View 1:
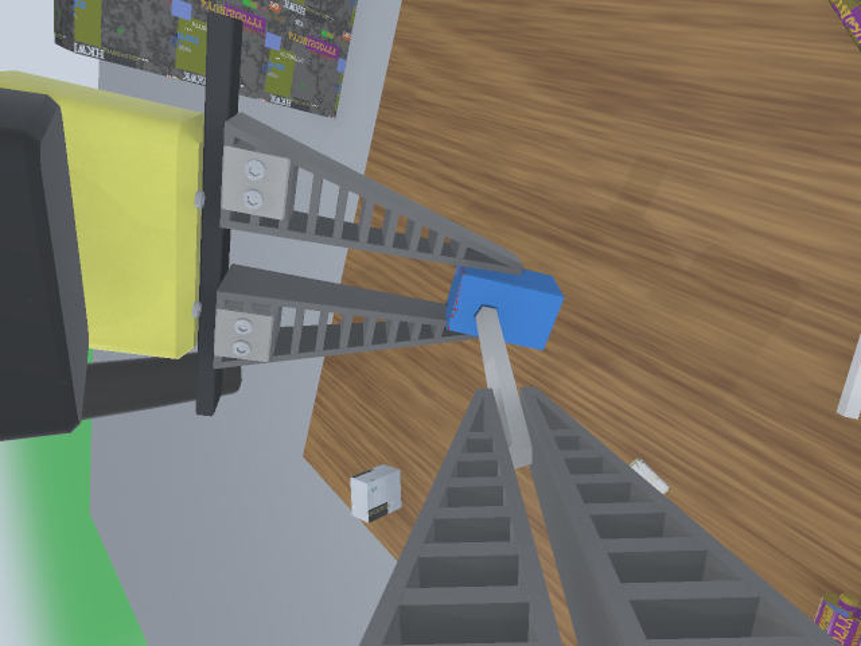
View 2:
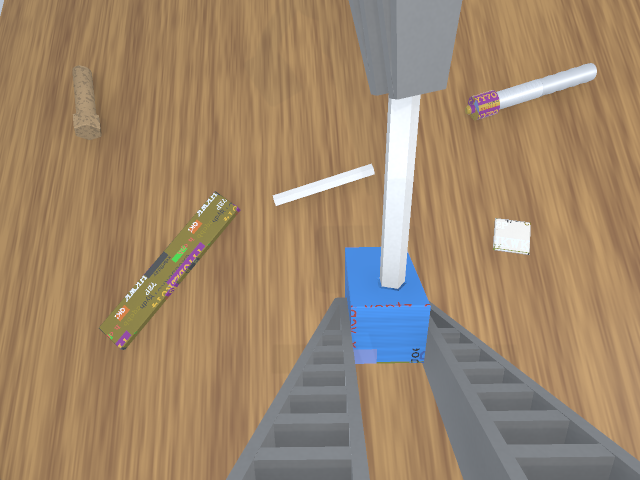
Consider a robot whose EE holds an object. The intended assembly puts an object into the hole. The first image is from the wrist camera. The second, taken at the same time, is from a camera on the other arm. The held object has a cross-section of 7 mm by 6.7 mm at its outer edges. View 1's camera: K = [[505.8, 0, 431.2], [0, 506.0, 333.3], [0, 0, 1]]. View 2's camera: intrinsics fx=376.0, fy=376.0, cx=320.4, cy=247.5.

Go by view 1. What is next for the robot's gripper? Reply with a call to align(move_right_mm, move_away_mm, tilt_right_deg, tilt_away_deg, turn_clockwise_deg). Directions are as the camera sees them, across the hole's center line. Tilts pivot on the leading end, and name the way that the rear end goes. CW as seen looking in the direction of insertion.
align(0.0, -0.1, 0, 0, 0)
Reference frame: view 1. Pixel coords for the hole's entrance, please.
(486, 315)
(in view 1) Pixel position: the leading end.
(486, 315)
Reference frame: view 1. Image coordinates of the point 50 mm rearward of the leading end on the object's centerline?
(507, 409)
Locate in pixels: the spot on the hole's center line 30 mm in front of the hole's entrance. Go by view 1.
(497, 364)
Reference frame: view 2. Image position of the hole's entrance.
(391, 282)
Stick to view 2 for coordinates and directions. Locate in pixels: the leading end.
(391, 281)
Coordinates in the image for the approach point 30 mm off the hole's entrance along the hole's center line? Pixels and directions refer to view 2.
(397, 177)
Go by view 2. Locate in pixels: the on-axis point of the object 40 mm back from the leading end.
(401, 134)
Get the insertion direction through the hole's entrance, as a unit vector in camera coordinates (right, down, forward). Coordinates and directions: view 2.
[0.03, 0.89, 0.45]
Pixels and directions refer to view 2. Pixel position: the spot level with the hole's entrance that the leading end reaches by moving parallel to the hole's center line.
(391, 282)
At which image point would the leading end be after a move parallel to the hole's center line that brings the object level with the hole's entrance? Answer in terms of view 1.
(486, 315)
